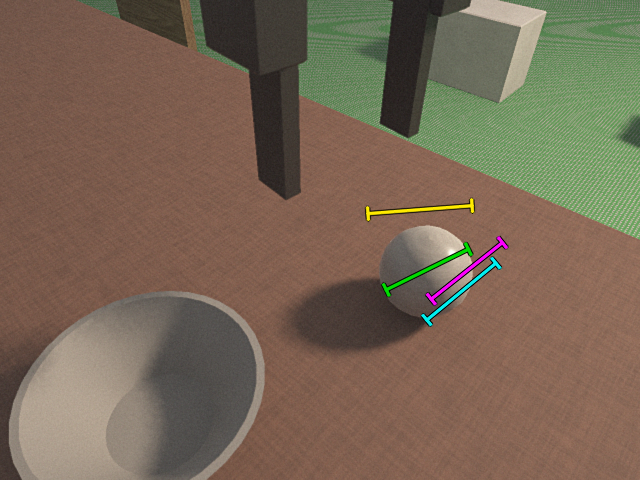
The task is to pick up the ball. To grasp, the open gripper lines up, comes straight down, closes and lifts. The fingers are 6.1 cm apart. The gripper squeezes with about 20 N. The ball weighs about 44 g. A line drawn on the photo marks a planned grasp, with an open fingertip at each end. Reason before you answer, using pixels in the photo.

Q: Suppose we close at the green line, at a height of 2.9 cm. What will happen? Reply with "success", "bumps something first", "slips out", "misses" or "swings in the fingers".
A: Open fingertips: [386, 289] and [468, 249]
Way in: clear.
The fingers overlap it by 2.3 cm from their tips.
Width at the pads: 5.1 cm
Once gripped, the pads press on it about 10° from head-on.
Weight: about 44 g
Center of mass: [425, 271], 0.2 cm horizontally from the middle of where it's gripped
The pads can hold that.
Answer: success
